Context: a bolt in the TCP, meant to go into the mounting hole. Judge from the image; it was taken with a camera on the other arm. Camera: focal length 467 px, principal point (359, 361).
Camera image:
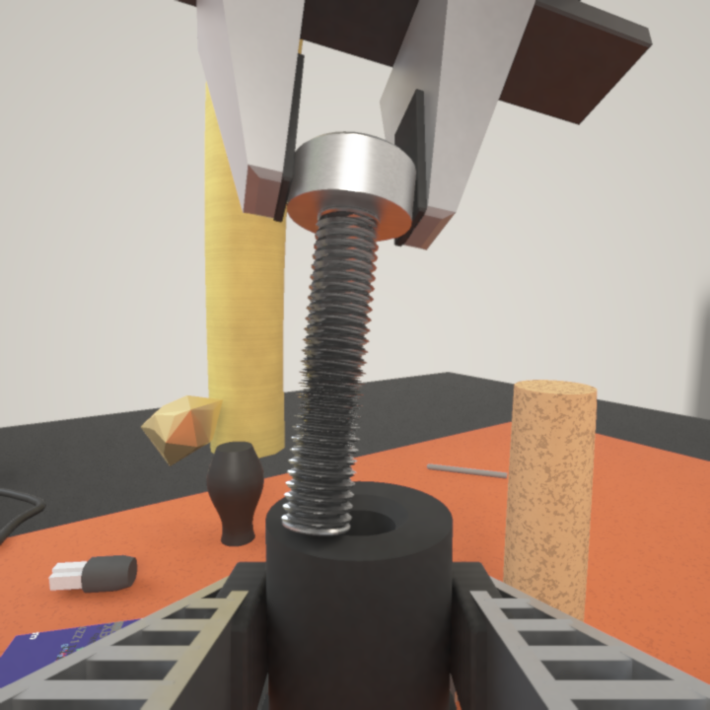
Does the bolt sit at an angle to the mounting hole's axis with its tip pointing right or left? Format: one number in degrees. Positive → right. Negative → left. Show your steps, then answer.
Tip at (315, 526)
50 mm back along its center line: (352, 192)
If it were straight, that would be at (312, 161)
The difference has a component of 38.5 px right
At about 7.02 px/mm, that's 38.5 / 7.02 = 5.5 mm
Its rear end leans asin(5.5 / 50) = 6° that way, so its tip points left
Answer: -6
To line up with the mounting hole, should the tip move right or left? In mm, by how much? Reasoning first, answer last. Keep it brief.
Tip at (315, 526), mounting hole at (359, 513)
Gap along the axis ≈ 1.2 mm
Pushed straight in, it lands at (316, 534)
Its miss has a component of 43.0 px left
Scale that way ≈ 6.68 px/mm
Offset = 43.0 / 6.68 = 6.4 mm
Answer: right, 6.4 mm
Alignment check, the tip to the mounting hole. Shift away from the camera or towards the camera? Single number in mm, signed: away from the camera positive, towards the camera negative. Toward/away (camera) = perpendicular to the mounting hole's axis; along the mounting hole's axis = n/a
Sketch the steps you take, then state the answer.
Tip at (315, 526), mounting hole at (359, 513)
Gap along the axis ≈ 1.2 mm
Pushed straight in, it lands at (316, 534)
Its miss has a component of 20.9 px towards the camera
Scale that way ≈ 2.93 px/mm
Offset = 20.9 / 2.93 = 7.1 mm
Answer: 7.1
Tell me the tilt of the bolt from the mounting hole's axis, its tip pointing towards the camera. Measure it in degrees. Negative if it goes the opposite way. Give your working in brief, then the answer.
If it were straight, the bolt would be seen about 65° from end-on
It's seen about 76° from end-on
Its rear end leans 76 - 65 = 11° away from the camera, so its tip points towards the camera
Answer: 11
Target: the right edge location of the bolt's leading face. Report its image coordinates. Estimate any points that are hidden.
(349, 530)
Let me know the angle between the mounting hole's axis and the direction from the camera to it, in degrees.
67°
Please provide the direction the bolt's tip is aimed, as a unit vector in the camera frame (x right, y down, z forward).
[-0.10, 0.99, -0.11]
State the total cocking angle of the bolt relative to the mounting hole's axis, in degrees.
13°
